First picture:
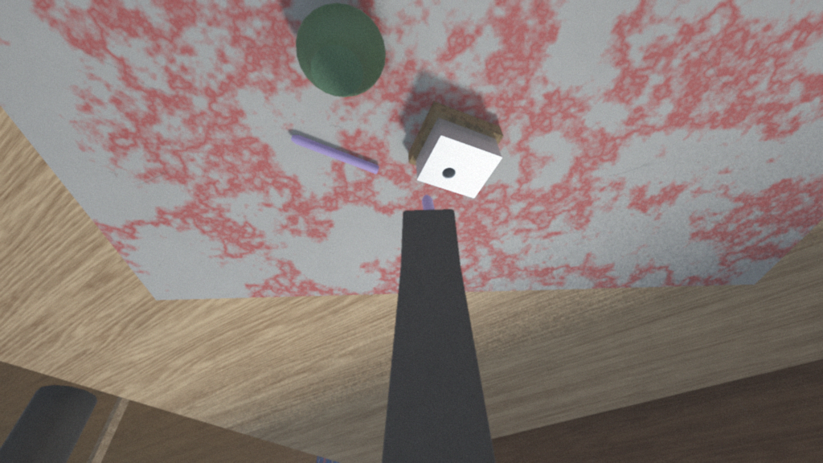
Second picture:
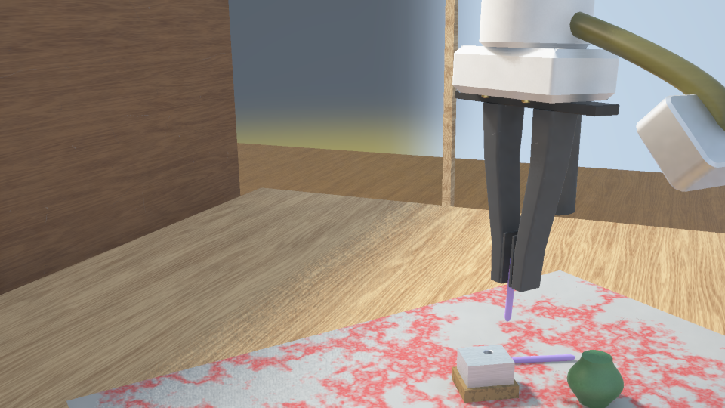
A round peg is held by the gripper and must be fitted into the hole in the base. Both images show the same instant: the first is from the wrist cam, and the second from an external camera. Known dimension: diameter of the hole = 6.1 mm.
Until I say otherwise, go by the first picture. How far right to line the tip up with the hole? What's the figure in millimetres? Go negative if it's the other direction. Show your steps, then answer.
Tip at (426, 197), hole at (448, 173)
Gap along the axis ≈ 22.2 mm
Pushed straight in, it lands at (423, 166)
Its miss has a component of 24.2 px left
Scale that way ≈ 2.1 px/mm
Offset = 24.2 / 2.1 = 11.5 mm
Answer: +11.5

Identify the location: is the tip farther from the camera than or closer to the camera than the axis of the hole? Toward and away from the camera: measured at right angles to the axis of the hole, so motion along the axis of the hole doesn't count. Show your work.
The first picture: tip at (426, 197), hole at (448, 173)
The second picture: tip at (507, 320), hole at (488, 352)
Let g be the gap along the axis, d the offset away from the first picture's camera, and s the offset to the right in the first picture
s ≈ -11.5 mm
In the first picture it looks 8.4 mm out along the axis: 0.61 g + 0.79 d + 0.04 s = 8.4
In the second picture it looks 22.1 mm out along the axis: 0.89 g + 0.29 d - 0.35 s = 22.1
Solving: g = 22.3 mm, d = -6.0 mm
Answer: closer

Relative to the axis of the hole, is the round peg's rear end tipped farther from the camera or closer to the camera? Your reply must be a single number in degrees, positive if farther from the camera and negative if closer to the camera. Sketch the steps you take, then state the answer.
If it were straight, the round peg would be seen about 41° from end-on
It's seen about 34° from end-on
Its rear end leans 41 - 34 = 7° closer to the camera, so its tip points farther from the camera
Answer: -7

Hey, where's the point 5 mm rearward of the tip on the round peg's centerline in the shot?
(427, 203)

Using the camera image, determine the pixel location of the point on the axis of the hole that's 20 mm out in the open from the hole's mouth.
(453, 200)

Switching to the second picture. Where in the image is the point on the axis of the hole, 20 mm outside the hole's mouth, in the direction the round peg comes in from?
(489, 325)

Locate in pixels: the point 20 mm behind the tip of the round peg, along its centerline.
(510, 294)

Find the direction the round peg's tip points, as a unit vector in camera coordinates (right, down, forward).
[-0.01, 0.92, 0.38]

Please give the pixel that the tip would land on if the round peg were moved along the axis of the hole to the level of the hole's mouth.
(506, 349)
